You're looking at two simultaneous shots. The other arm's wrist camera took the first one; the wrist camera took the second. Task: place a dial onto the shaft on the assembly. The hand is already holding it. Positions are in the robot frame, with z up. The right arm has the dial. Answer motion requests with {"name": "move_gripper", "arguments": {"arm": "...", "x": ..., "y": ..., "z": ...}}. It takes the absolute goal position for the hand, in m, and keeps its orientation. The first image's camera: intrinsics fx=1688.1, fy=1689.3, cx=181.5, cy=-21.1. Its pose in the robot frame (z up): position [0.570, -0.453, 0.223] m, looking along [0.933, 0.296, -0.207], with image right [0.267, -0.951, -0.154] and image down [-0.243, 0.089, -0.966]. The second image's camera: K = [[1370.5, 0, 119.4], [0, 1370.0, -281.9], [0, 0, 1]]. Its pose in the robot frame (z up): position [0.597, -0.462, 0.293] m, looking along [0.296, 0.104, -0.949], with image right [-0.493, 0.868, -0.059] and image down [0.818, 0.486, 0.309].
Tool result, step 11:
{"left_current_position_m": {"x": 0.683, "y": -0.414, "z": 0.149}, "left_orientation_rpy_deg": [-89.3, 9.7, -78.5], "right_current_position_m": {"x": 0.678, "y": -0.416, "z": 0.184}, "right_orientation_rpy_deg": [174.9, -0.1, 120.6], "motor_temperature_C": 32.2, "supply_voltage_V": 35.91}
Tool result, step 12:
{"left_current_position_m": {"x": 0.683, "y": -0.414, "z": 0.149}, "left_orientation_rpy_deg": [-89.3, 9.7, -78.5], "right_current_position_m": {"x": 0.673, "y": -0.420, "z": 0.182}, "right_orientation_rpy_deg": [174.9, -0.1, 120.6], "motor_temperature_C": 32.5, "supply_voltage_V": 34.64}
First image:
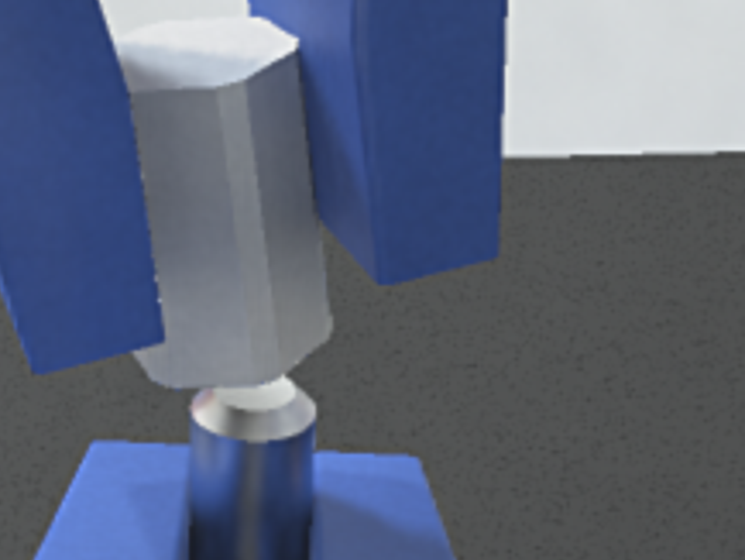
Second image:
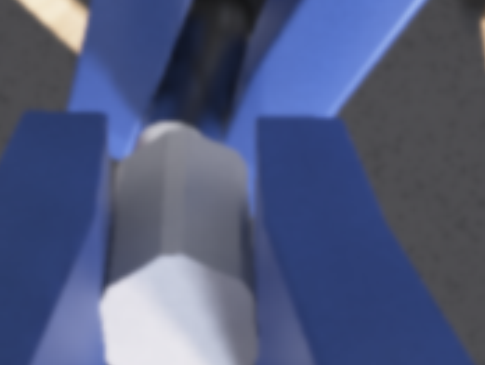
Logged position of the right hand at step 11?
{"x": 0.678, "y": -0.416, "z": 0.184}

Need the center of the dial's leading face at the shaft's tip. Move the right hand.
{"name": "move_gripper", "arguments": {"arm": "right", "x": 0.674, "y": -0.421, "z": 0.178}}

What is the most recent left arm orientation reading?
[-89.3, 9.7, -78.5]
